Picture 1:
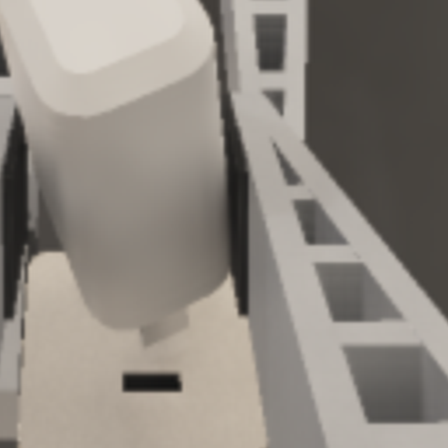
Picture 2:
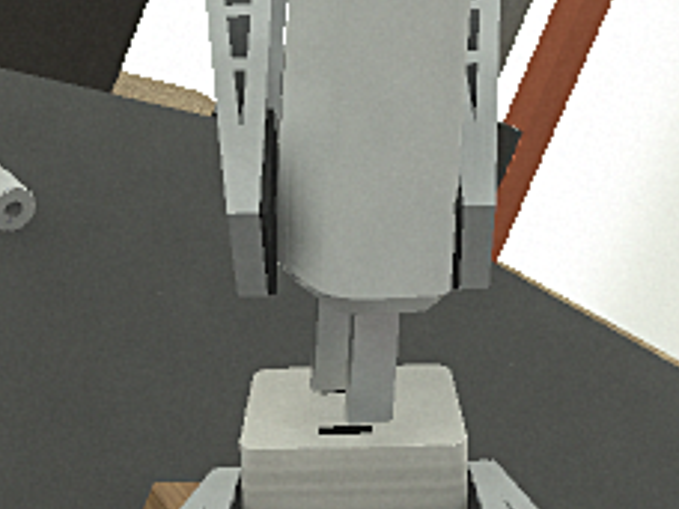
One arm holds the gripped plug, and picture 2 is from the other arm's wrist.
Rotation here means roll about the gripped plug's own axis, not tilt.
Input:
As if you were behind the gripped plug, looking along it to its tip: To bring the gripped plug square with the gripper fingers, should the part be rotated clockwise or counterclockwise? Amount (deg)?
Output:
clockwise, 22°

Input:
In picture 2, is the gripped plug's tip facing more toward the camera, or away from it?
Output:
away

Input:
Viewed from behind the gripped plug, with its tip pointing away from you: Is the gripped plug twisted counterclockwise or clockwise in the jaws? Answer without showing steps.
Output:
counterclockwise

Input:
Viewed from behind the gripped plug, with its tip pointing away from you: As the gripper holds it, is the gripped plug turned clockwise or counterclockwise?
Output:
counterclockwise

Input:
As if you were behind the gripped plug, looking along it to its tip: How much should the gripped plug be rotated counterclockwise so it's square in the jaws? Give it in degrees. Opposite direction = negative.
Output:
-22
